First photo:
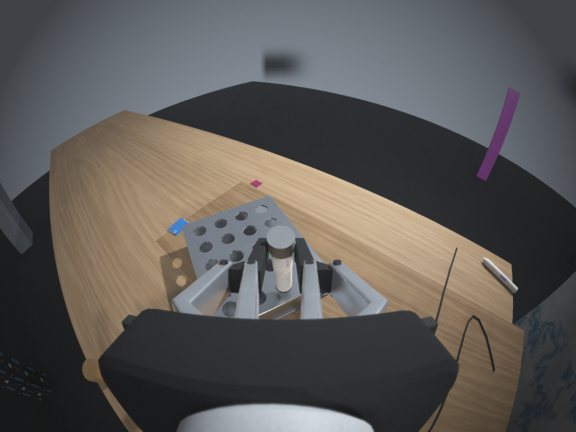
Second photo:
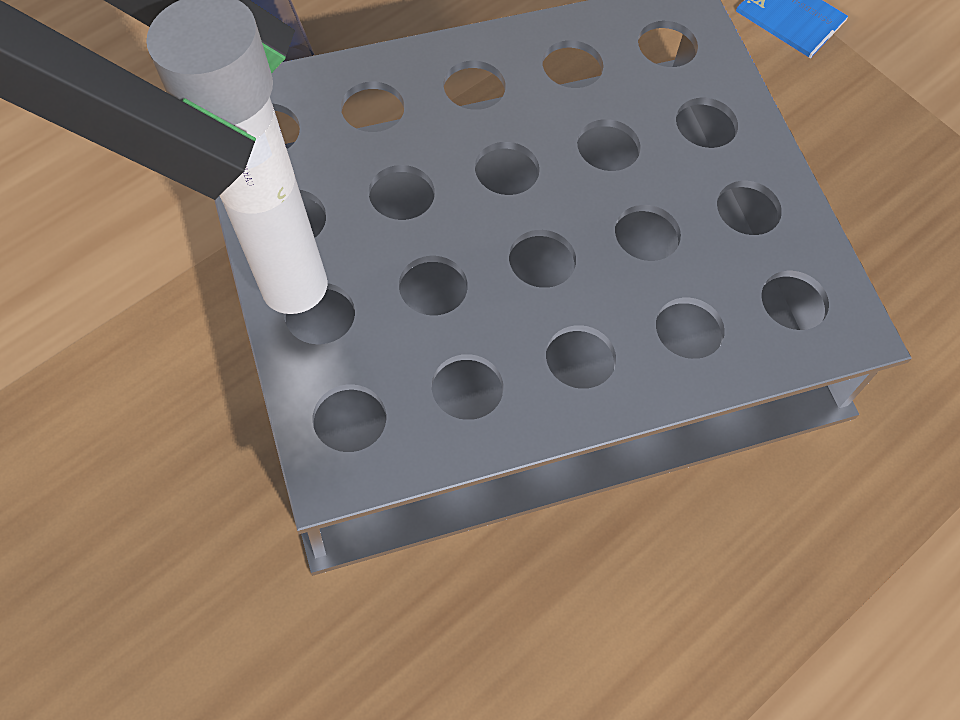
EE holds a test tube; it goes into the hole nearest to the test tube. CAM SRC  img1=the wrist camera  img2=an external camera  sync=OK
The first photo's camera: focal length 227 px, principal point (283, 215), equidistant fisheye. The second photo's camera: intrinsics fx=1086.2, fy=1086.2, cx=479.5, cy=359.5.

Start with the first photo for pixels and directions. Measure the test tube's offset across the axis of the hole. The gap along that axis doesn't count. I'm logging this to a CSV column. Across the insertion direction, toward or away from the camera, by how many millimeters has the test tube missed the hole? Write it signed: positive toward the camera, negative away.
5.3

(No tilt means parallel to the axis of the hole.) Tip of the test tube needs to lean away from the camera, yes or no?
No

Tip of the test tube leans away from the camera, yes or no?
Yes

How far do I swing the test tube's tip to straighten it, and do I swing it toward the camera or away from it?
6°, toward the camera
